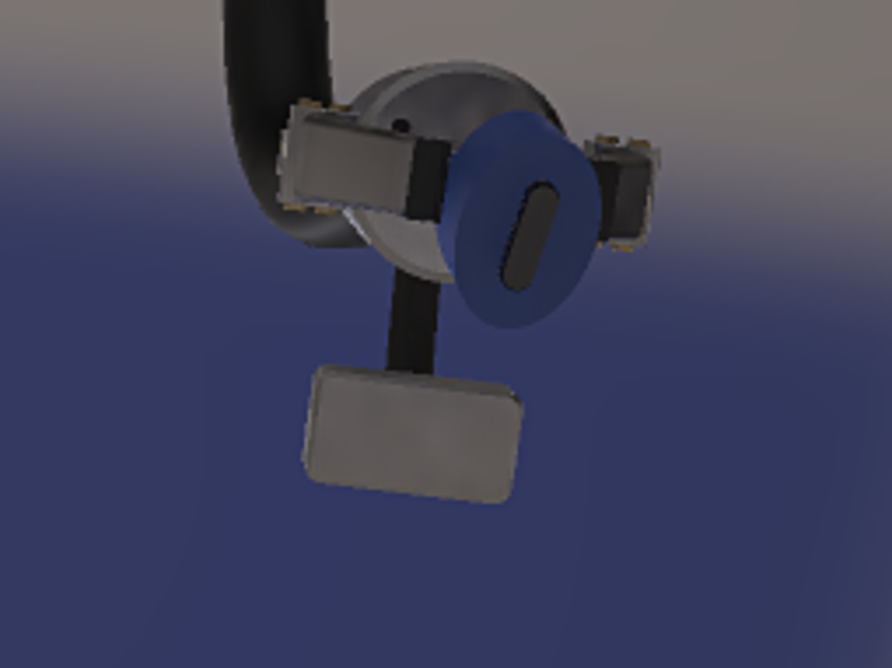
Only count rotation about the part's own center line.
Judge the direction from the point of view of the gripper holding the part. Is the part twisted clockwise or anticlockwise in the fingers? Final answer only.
Anticlockwise
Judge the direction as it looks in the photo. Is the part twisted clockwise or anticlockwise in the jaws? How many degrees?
Clockwise, 9°
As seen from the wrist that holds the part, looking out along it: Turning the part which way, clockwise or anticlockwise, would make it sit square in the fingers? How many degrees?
Clockwise, 9°
